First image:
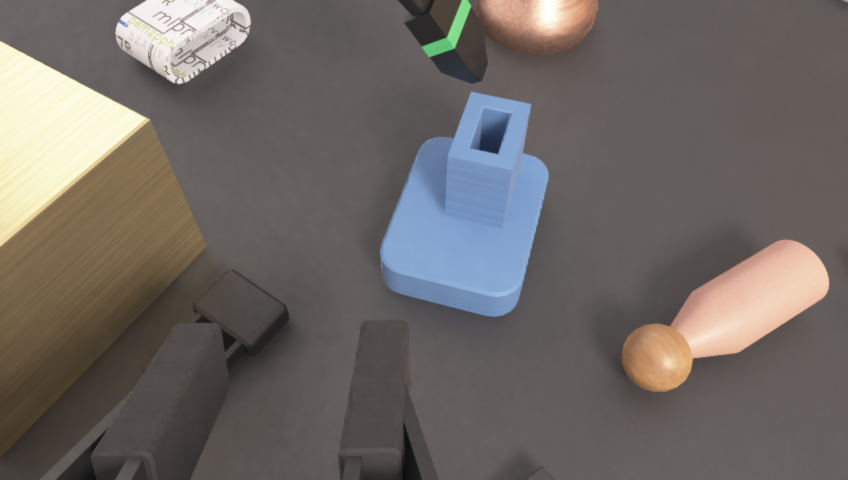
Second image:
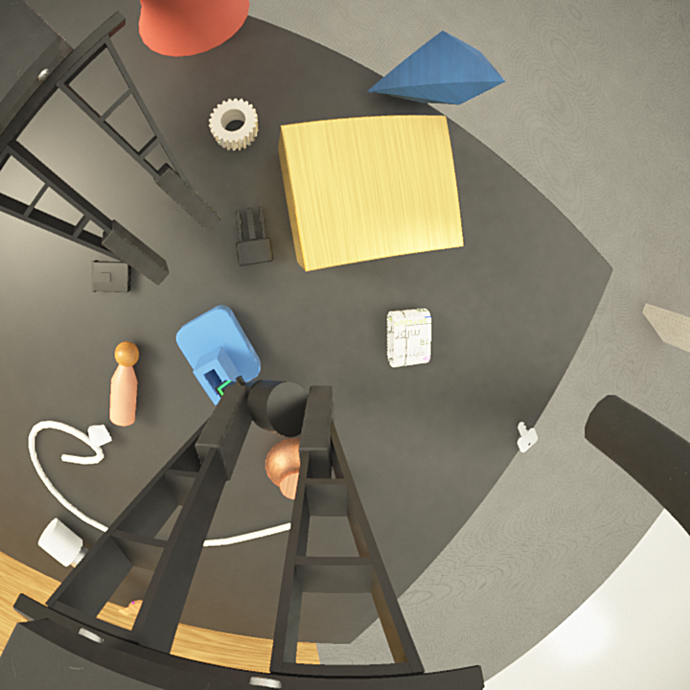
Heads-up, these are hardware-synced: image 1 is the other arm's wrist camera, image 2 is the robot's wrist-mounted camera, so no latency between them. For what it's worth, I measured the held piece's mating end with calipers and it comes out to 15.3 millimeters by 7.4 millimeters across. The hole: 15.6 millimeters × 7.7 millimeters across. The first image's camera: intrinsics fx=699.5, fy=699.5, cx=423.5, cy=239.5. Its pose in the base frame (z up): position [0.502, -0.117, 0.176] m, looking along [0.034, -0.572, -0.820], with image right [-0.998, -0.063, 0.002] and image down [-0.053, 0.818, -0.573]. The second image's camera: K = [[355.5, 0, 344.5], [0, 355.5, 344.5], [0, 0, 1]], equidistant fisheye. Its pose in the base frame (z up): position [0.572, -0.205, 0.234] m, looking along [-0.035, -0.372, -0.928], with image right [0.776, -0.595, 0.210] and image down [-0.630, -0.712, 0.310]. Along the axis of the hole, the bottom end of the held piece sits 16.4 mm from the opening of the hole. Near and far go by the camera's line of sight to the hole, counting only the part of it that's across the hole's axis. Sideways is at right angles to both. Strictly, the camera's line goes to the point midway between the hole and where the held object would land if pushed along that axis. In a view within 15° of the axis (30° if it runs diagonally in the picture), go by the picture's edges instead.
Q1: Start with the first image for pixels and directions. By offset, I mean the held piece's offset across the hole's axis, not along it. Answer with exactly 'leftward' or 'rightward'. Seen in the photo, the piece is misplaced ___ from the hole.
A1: leftward
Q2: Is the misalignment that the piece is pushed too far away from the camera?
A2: Yes
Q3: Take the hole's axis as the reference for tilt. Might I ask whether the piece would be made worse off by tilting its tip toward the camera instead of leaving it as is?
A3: Yes
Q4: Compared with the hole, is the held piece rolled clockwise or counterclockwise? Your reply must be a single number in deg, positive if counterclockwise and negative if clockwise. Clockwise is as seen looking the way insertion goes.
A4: -1
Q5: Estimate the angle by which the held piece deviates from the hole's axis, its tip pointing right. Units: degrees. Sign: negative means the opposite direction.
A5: +34
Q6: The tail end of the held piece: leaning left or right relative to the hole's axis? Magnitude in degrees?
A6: 34° left
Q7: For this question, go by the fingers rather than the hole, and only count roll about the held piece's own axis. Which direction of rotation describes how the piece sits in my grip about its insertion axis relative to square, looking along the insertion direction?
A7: Counterclockwise
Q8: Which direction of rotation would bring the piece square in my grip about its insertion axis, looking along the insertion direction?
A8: Clockwise
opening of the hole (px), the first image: (490, 129)
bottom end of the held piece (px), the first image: (480, 73)
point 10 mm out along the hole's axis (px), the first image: (493, 102)
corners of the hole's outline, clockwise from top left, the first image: (483, 106), (510, 112), (498, 153), (469, 147)
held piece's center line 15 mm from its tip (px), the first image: (448, 28)
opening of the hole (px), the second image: (215, 382)
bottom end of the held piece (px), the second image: (221, 394)
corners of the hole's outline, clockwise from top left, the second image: (203, 374), (214, 368), (227, 390), (217, 395)
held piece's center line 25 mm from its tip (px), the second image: (239, 398)
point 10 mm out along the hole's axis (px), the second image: (213, 389)
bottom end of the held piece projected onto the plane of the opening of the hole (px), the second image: (224, 382)
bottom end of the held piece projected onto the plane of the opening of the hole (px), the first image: (475, 120)
